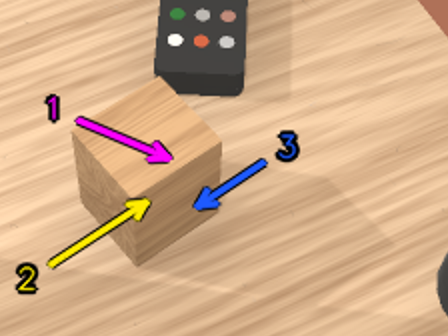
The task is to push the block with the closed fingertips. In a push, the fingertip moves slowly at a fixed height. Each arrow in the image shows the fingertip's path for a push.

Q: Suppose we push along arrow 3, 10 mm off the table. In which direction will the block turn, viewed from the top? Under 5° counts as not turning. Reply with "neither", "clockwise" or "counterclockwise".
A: clockwise
